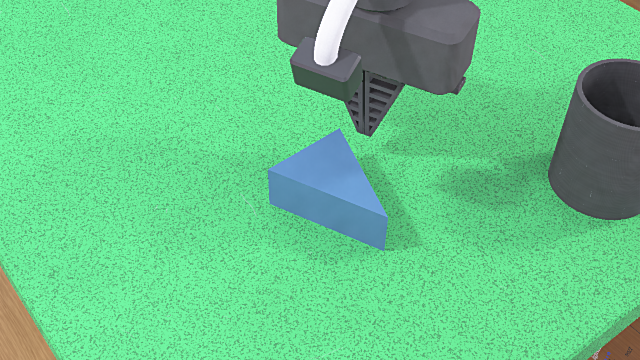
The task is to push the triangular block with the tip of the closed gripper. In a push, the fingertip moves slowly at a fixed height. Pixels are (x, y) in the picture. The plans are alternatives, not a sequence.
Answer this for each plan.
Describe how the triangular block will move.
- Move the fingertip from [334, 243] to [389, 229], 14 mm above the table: It slides, and turns counterclockwise by about 20° (seen from above).
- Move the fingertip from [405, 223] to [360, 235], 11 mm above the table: It slides, and turns clockwise by about 30° (seen from above).
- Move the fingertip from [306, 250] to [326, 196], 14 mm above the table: It slides along with almost no turn.
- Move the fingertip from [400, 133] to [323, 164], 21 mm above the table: It slides, and turns counterclockwise by about 30° (seen from above).
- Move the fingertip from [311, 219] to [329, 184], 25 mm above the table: It slides along with almost no turn.
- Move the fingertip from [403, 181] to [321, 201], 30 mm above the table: It slides, and turns clockwise by about 50° (seen from above).
